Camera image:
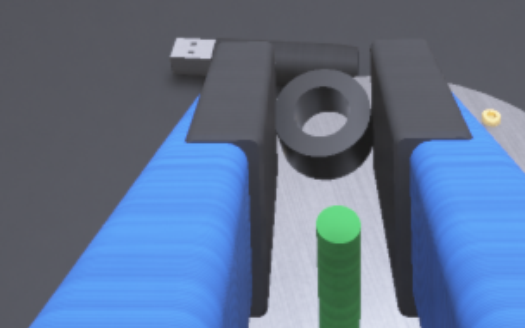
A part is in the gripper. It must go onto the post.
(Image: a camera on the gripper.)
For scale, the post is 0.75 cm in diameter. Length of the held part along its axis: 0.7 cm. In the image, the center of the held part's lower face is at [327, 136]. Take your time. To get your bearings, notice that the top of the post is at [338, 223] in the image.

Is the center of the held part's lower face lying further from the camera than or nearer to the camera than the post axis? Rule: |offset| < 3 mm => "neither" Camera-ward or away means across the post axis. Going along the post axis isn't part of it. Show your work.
Leading end at [327, 136], post at [338, 223]
Gap along the axis ≈ 24.7 mm
Pushed straight on, it lands at [329, 250]
Its miss has a component of 26.5 px nearer to the camera
Scale that way ≈ 5.3 px/mm
Offset = 26.5 / 5.3 = 5.0 mm
So: nearer
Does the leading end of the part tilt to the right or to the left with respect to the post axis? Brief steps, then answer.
Leading end at [327, 136]
10 mm back along its center line: [318, 97]
If it were straight, that would be at [326, 84]
The difference has a component of 8.4 px to the left
At about 6.97 px/mm, that's 8.4 / 6.97 = 1.2 mm
Its top leans asin(1.2 / 10) = 7° that way, so its leading end points to the right
So: right
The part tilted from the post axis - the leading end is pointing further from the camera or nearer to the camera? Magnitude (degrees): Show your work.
Leading end at [327, 136]
10 mm back along its center line: [318, 97]
If it were straight, that would be at [326, 84]
The difference has a component of 11.1 px nearer to the camera
At about 4.96 px/mm, that's 11.1 / 4.96 = 2.2 mm
Its top leans asin(2.2 / 10) = 13° that way, so its leading end points further from the camera
So: further, 13°
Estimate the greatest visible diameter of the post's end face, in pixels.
45 px
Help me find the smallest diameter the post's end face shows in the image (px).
38 px
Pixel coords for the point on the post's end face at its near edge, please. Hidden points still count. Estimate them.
[338, 243]
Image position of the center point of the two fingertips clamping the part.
[323, 108]
